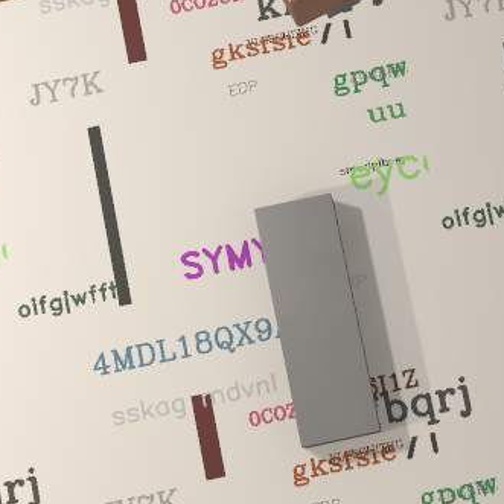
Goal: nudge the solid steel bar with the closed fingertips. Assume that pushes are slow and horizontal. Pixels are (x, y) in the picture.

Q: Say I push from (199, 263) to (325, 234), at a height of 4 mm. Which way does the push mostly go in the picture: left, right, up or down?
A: right

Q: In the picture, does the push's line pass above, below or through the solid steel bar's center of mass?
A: Above it

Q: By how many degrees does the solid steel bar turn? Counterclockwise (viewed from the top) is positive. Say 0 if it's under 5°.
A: -32
